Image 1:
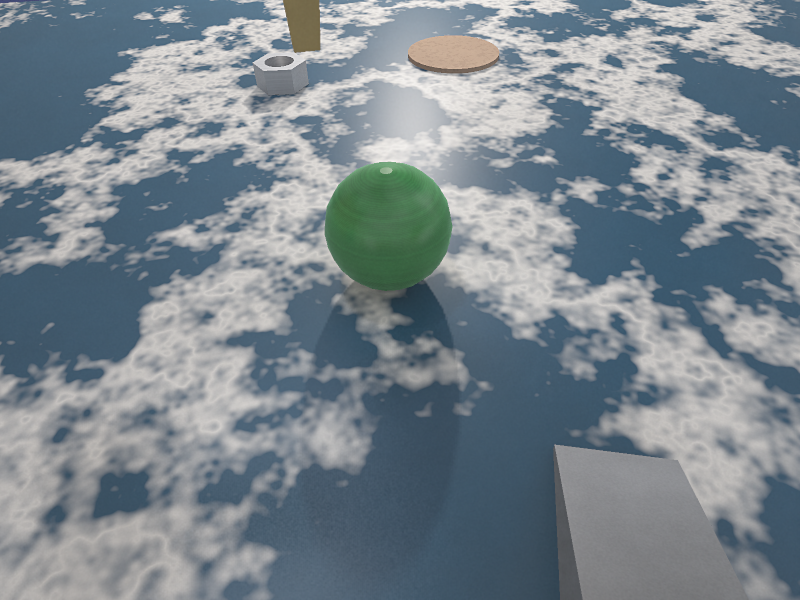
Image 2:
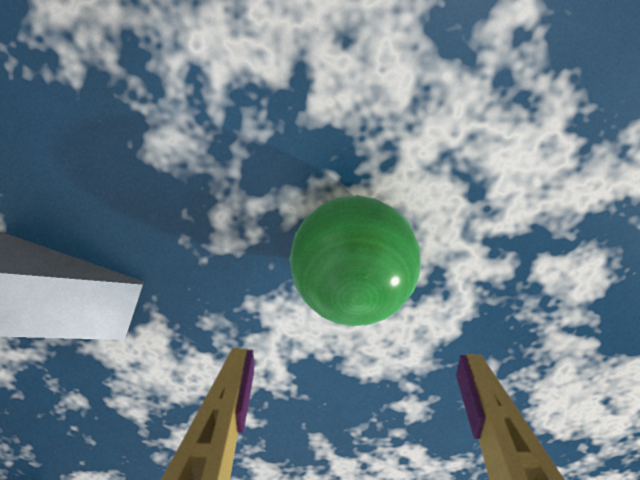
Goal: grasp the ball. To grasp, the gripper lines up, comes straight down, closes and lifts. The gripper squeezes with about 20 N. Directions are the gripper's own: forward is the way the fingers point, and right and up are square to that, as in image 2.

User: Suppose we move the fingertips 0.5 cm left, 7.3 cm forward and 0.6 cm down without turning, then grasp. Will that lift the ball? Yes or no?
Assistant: No

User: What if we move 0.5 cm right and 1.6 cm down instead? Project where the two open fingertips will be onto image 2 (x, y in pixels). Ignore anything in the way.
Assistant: (272, 397) and (465, 402)

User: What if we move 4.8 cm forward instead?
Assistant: (271, 265) and (429, 269)
